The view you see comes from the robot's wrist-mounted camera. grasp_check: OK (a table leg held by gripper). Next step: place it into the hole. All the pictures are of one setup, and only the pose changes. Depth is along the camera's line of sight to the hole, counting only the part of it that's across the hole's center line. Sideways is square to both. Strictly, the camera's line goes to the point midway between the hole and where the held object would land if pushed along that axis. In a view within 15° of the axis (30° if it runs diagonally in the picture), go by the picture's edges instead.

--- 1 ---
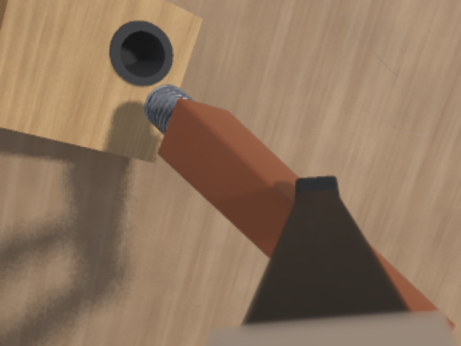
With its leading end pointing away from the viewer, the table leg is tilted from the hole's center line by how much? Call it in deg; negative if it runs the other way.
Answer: -7
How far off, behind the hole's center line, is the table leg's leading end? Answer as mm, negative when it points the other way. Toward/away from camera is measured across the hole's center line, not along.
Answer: 5.2
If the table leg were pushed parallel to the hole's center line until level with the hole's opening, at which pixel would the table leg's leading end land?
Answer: [140, 88]
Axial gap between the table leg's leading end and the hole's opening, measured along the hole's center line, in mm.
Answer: 24.0 mm

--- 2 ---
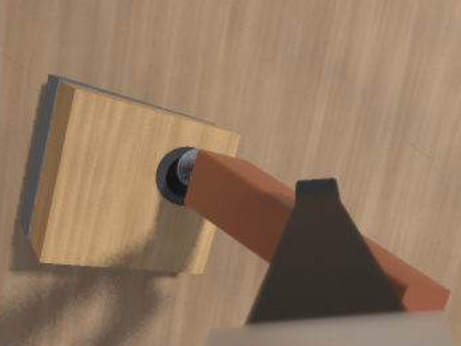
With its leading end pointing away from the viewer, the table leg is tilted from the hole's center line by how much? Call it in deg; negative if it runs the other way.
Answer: 2
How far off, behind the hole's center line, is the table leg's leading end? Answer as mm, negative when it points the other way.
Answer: 0.9
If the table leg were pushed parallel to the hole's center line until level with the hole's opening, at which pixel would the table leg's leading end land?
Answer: [195, 167]
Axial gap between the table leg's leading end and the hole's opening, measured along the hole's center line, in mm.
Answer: 0.9 mm

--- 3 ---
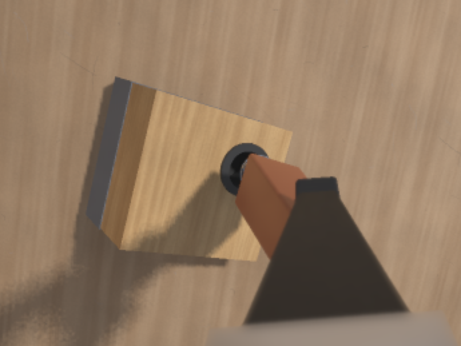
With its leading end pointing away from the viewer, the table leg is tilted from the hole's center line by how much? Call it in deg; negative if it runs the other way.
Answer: 20
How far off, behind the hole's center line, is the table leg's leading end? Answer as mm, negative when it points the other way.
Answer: 1.3
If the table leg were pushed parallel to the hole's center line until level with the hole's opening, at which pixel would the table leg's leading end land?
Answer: [250, 169]
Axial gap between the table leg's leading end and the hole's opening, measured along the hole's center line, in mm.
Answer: 7.0 mm

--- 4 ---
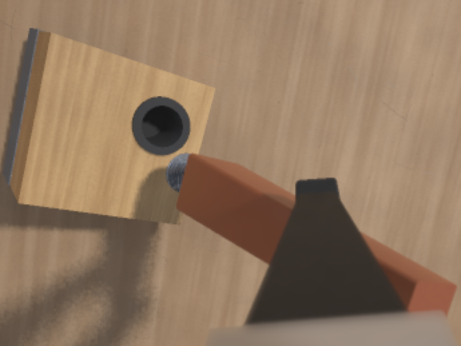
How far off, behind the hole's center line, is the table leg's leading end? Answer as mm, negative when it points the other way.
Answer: 8.6
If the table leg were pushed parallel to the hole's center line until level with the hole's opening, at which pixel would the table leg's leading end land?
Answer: [167, 161]
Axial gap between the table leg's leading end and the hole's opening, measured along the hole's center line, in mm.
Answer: 19.9 mm
